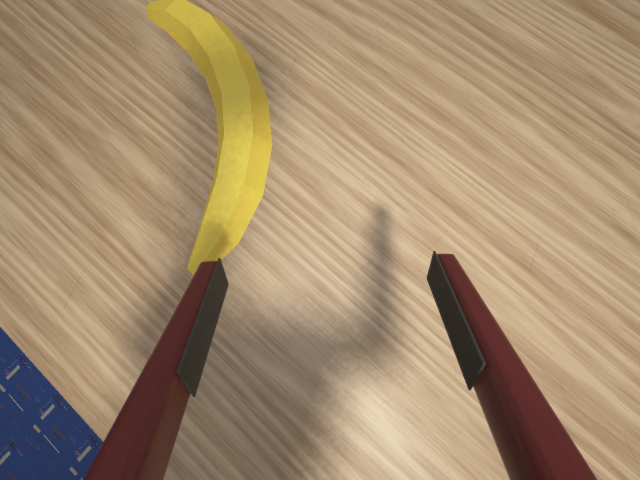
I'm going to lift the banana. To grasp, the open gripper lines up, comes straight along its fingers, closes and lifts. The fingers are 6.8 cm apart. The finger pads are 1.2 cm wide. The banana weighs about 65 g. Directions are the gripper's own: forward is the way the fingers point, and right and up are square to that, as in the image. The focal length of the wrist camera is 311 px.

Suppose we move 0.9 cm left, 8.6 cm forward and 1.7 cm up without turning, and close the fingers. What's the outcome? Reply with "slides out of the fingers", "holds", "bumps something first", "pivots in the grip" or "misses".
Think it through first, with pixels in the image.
Open fingertips: (238, 131) and (371, 126)
Their height above the table: 1.3 cm
Way in: a finger hits the banana at (231, 162).
Answer: bumps something first
